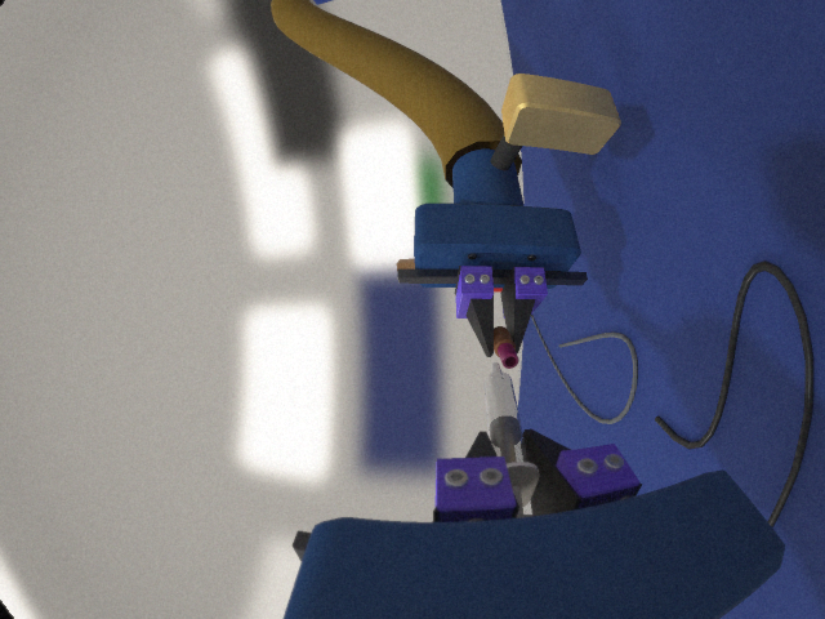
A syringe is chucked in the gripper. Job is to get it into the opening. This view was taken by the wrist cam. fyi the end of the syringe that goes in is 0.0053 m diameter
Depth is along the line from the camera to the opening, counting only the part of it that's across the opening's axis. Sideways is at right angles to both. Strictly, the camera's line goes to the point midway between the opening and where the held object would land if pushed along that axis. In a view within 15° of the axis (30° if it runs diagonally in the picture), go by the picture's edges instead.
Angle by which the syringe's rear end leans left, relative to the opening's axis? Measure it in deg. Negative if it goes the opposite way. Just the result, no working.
5
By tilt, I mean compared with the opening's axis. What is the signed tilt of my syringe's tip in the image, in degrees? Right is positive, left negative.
5°
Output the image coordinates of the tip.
(495, 365)
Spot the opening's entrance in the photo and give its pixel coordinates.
(510, 361)
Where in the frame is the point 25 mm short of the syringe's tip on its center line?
(500, 397)
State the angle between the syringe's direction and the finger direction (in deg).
7
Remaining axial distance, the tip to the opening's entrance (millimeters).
0 mm
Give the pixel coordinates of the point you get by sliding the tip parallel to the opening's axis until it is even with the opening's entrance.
(495, 365)
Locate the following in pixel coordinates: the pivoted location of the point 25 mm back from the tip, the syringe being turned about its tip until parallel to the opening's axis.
(505, 395)
